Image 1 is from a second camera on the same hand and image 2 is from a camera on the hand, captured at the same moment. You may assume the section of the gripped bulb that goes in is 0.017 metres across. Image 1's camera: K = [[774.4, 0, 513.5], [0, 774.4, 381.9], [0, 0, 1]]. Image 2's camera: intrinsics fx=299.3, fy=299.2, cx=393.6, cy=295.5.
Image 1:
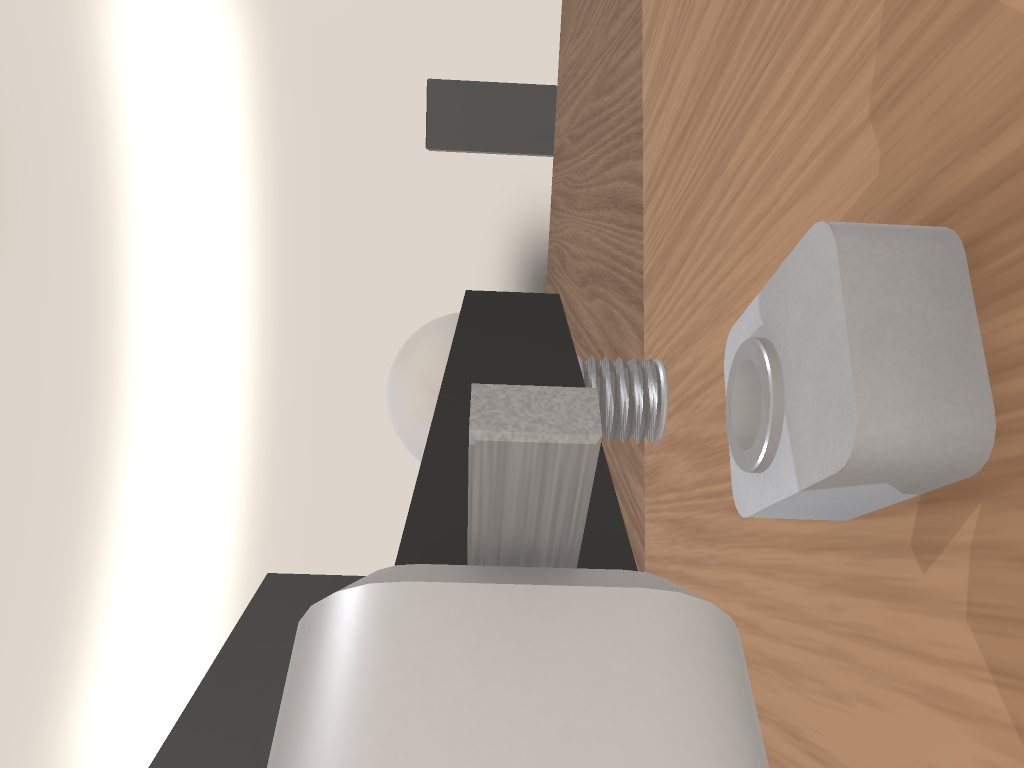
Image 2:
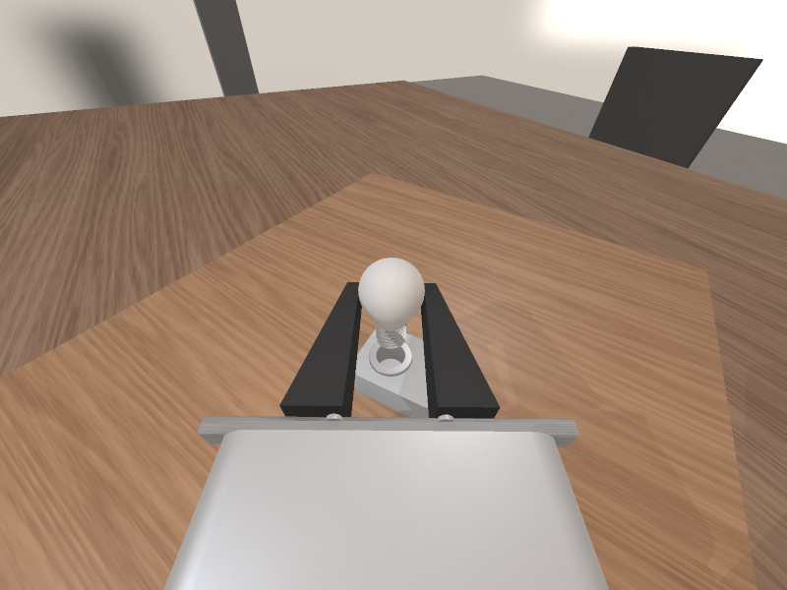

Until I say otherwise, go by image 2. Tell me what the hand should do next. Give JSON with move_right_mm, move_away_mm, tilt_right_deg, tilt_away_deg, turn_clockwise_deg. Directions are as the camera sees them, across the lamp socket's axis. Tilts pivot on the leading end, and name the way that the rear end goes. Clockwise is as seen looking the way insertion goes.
{"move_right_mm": 0.0, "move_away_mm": 0.0, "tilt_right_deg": 0, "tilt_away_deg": 0, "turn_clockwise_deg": 0}

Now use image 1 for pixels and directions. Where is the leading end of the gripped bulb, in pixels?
[659, 401]

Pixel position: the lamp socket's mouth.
[745, 404]

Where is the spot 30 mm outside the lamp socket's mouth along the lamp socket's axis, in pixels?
[592, 398]

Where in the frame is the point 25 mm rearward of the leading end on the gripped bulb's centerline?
[530, 396]

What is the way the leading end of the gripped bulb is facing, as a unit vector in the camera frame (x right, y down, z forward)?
[1.00, 0.04, 0.03]

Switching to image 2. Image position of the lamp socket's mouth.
[390, 355]

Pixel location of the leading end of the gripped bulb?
[391, 337]

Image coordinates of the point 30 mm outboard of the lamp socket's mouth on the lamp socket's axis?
[391, 322]

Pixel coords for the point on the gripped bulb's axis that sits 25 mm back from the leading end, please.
[391, 307]

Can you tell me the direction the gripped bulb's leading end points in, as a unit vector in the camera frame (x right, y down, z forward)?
[-0.01, 0.71, 0.70]

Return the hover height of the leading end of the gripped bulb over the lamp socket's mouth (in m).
0.0169

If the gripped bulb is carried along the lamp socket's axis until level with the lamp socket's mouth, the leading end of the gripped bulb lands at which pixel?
[390, 355]

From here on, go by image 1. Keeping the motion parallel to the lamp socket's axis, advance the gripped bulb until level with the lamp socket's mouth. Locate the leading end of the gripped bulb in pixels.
[745, 404]
